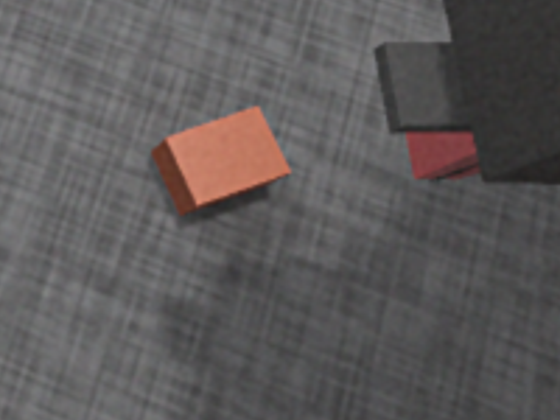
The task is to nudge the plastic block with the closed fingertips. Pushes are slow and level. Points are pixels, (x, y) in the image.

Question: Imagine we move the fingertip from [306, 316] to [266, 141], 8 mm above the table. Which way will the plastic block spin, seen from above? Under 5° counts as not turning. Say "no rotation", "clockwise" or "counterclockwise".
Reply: counterclockwise
